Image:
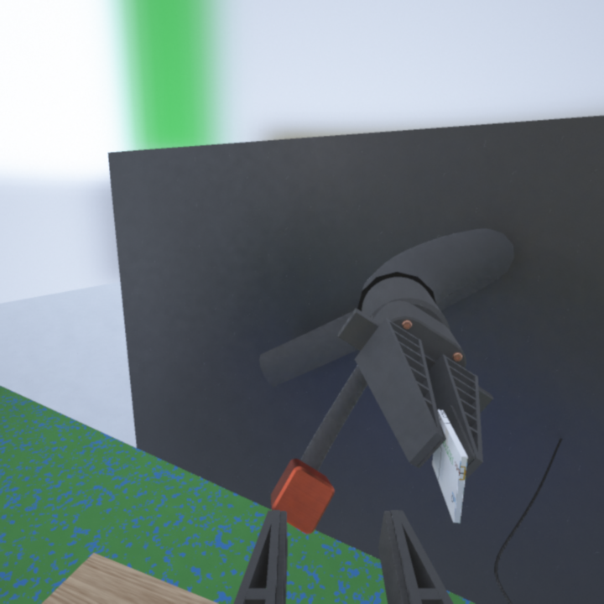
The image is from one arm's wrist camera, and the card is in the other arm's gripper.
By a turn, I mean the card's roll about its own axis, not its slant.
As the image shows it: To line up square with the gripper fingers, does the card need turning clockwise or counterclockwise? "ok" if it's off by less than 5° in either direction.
Clockwise

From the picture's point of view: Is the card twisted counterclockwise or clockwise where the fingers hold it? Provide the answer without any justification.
Counterclockwise
